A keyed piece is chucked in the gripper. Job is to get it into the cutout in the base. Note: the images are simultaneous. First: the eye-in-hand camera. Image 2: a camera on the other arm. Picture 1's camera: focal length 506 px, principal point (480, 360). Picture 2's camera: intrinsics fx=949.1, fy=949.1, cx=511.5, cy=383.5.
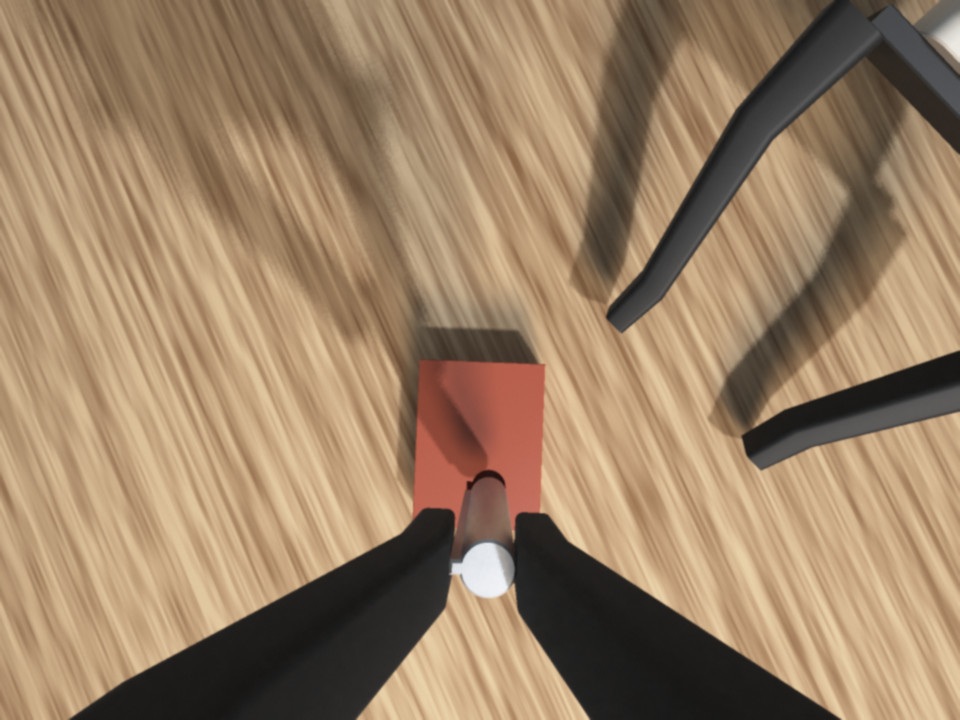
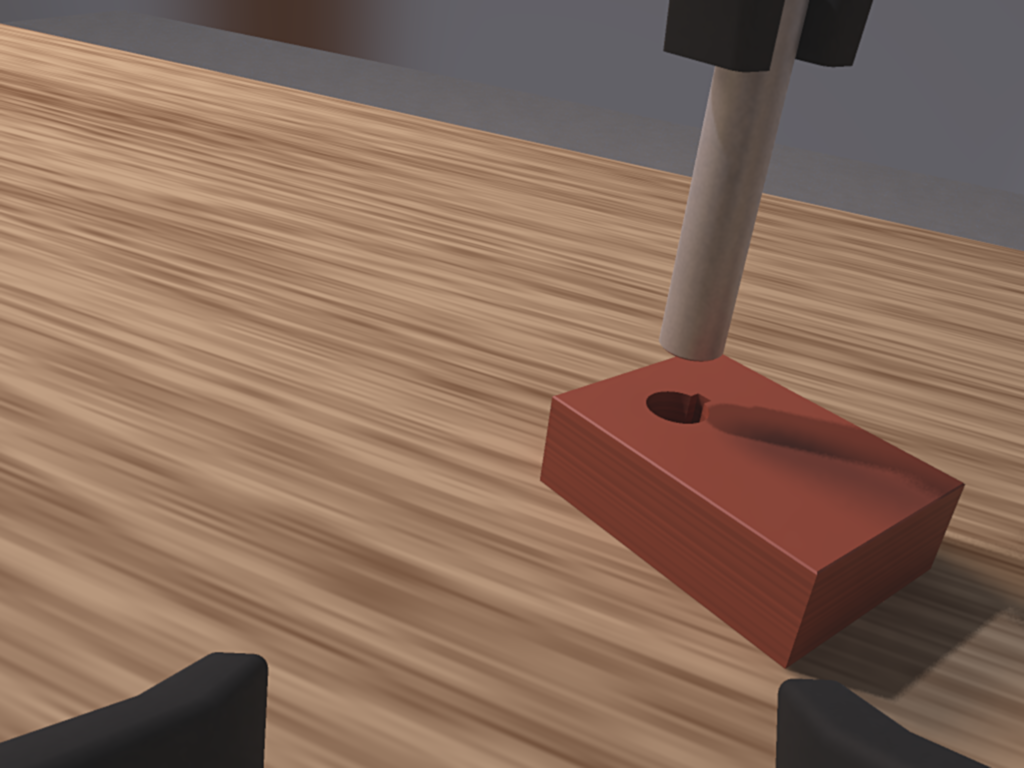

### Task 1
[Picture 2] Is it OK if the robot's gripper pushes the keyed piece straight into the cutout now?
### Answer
Yes. It's lined up and straight, so guide it straight in.
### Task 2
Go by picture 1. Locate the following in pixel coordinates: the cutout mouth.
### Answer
(488, 486)
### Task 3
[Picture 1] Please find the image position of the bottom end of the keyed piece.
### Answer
(488, 495)
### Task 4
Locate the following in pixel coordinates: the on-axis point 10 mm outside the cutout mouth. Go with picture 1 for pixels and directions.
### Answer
(488, 492)
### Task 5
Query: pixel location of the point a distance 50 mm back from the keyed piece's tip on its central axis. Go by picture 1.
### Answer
(488, 538)
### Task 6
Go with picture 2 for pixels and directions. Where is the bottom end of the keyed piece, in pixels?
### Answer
(690, 348)
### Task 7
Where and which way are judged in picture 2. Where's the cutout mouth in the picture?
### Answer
(677, 407)
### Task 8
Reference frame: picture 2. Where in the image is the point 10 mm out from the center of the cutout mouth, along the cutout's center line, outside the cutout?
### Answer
(687, 364)
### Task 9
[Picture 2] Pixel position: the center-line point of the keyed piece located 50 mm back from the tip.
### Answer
(747, 92)
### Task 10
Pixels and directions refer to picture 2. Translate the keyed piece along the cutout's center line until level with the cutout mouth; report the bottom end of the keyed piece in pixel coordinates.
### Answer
(677, 407)
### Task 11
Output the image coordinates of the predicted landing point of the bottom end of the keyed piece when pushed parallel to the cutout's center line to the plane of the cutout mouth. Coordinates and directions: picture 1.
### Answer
(488, 486)
